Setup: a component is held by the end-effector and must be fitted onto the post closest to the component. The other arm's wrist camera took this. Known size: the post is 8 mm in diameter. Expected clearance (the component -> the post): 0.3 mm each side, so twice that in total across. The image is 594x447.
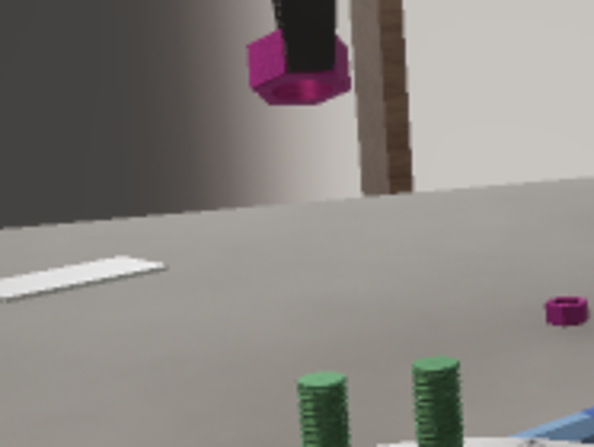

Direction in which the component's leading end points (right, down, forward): [0.11, 0.98, -0.18]
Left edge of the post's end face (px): [296, 380]
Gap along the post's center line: 44.4 mm
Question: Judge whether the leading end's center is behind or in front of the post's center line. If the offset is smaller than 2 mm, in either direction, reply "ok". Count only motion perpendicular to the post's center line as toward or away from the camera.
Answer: In front
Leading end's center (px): [301, 90]
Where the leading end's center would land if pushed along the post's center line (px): [323, 388]
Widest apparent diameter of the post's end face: 50 px
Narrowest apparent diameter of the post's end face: 13 px
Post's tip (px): [321, 378]
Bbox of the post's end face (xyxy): [296, 371, 345, 385]
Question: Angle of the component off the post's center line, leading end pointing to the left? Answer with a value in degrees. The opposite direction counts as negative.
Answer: -1
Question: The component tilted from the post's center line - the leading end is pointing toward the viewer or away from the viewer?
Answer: Toward
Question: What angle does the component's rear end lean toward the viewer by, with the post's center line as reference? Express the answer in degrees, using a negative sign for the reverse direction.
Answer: -24
